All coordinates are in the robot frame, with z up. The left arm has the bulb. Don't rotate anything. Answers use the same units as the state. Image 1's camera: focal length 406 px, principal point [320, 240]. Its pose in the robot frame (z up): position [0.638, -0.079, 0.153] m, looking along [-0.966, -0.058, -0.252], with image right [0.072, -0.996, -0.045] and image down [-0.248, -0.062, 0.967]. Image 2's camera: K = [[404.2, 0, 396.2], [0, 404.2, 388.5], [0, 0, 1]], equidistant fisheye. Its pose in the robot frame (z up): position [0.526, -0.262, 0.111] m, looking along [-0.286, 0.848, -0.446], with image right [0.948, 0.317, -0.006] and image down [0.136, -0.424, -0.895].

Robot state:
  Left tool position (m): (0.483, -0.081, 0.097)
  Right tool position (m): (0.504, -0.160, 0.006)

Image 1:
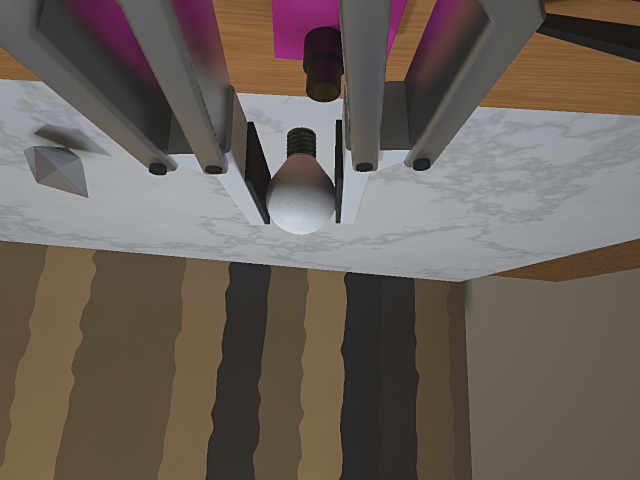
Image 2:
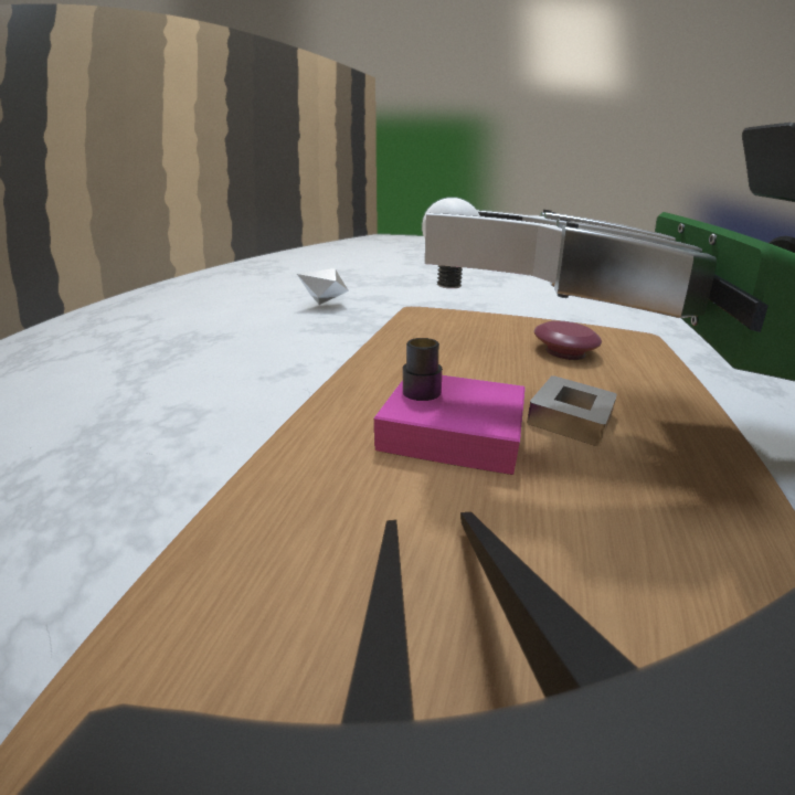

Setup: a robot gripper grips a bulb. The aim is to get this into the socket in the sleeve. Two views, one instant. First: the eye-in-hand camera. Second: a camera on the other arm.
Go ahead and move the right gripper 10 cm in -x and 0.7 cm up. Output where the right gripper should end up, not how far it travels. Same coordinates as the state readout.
(0.404, -0.160, 0.013)
